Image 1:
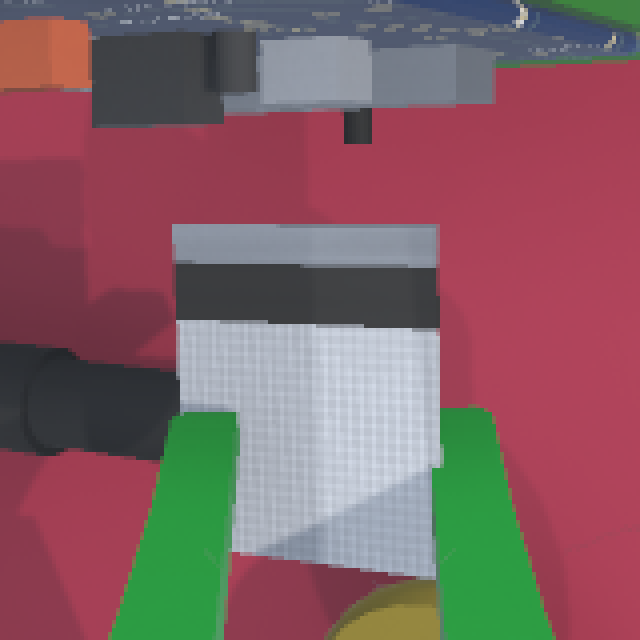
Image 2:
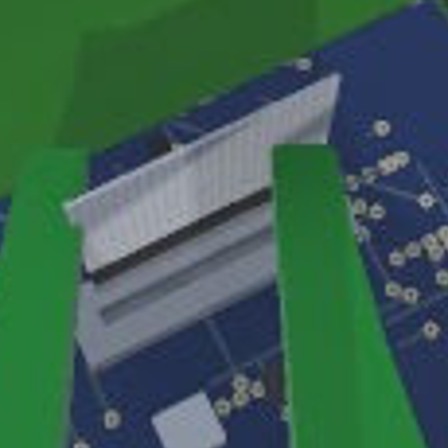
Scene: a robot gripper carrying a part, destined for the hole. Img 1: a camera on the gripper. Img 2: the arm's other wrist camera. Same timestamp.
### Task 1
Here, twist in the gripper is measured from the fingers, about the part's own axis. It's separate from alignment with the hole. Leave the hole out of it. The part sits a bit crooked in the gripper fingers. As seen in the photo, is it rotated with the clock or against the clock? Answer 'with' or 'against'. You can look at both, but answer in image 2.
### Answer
against
